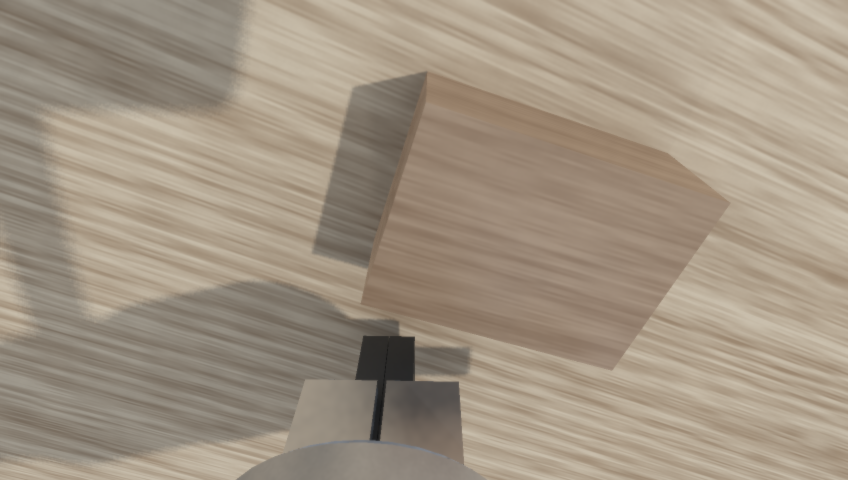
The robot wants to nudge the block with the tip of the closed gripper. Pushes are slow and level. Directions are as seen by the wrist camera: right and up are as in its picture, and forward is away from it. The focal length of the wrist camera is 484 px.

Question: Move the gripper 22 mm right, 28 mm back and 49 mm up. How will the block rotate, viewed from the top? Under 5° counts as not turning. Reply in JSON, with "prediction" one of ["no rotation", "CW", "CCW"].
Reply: {"prediction": "CW"}

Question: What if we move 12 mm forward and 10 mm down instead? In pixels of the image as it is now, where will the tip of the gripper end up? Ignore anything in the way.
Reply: (392, 376)

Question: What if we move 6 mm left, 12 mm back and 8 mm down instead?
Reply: (362, 395)
